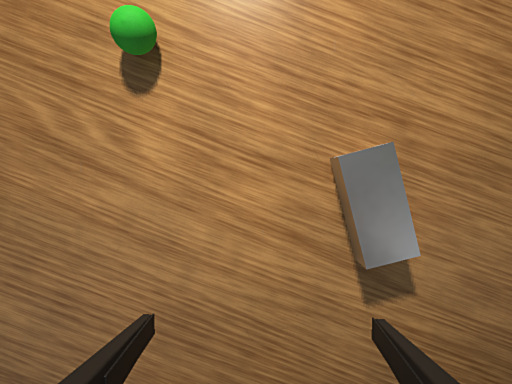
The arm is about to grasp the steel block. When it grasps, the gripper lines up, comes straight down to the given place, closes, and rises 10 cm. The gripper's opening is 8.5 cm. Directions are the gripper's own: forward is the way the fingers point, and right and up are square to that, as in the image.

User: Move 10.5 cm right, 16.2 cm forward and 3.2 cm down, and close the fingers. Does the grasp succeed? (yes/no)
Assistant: no
